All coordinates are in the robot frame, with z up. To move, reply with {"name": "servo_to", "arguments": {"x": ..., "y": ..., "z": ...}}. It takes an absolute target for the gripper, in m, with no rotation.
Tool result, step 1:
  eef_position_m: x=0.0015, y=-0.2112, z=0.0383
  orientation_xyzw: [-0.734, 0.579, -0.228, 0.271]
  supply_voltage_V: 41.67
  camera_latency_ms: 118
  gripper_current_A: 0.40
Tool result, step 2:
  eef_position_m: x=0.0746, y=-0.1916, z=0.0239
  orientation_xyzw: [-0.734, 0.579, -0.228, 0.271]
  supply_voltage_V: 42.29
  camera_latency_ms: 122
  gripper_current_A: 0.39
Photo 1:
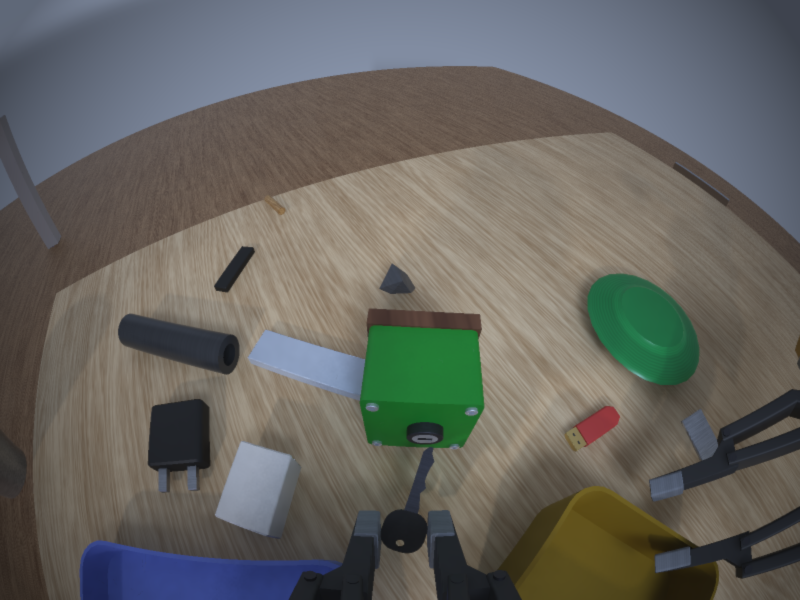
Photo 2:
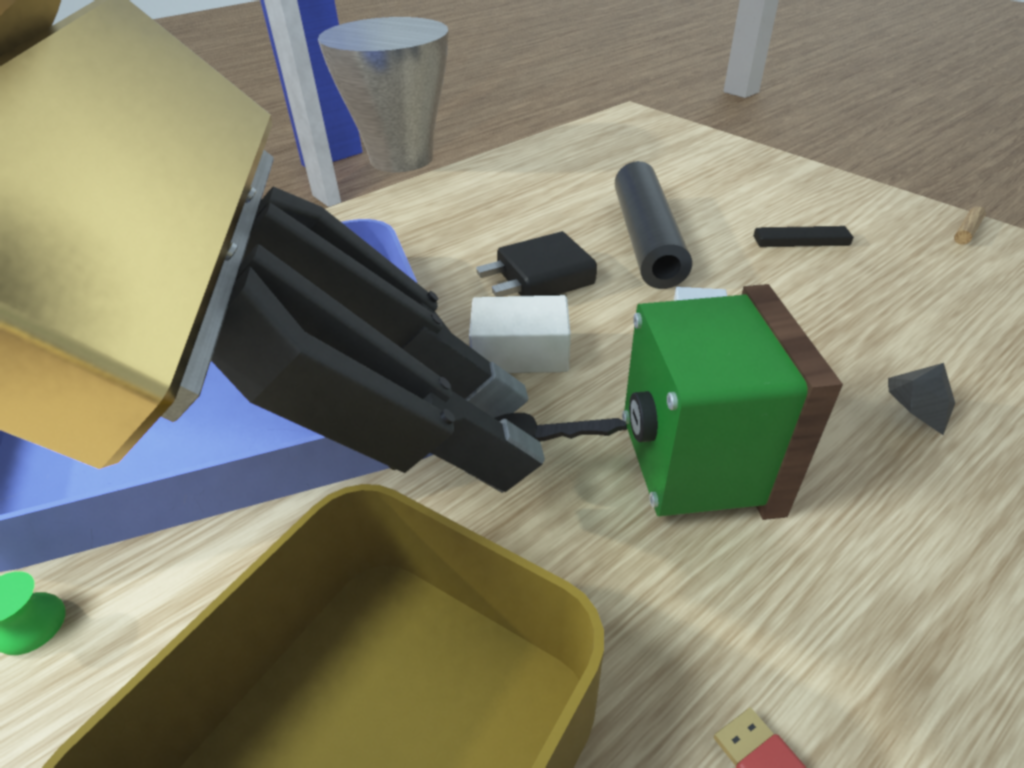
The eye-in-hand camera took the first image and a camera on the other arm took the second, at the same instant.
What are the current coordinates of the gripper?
x=0.0746, y=-0.1916, z=0.0239

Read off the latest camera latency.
122 ms

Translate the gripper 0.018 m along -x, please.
{"name": "servo_to", "arguments": {"x": 0.0566, "y": -0.1916, "z": 0.0239}}

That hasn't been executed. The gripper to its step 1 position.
{"name": "servo_to", "arguments": {"x": 0.0015, "y": -0.2112, "z": 0.0383}}
